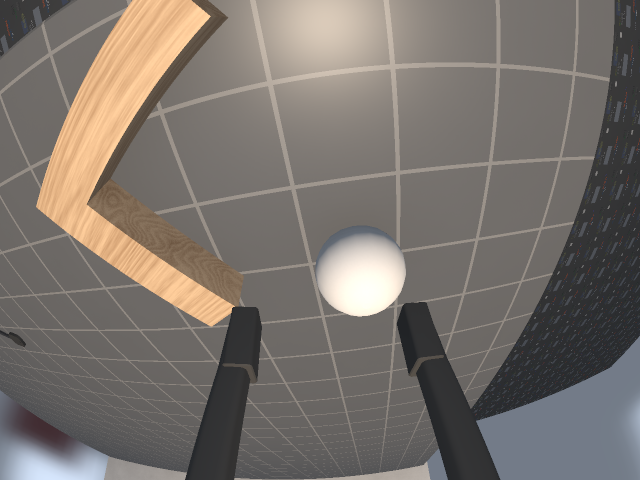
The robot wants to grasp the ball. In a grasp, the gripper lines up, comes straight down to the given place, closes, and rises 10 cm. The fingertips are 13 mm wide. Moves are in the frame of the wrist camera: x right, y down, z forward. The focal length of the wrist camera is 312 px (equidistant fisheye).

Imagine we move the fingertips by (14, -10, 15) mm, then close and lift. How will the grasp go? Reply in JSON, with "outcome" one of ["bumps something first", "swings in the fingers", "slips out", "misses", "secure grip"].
{"outcome": "secure grip"}
